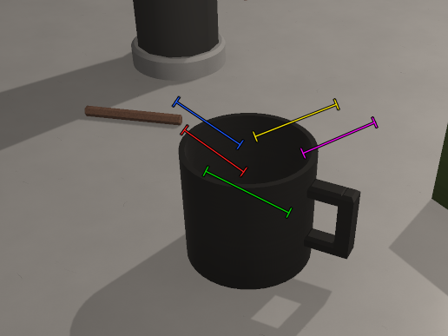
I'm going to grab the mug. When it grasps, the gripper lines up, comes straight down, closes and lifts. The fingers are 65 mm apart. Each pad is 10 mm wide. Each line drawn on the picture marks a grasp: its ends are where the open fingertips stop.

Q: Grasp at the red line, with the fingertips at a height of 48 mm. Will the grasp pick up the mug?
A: Yes.
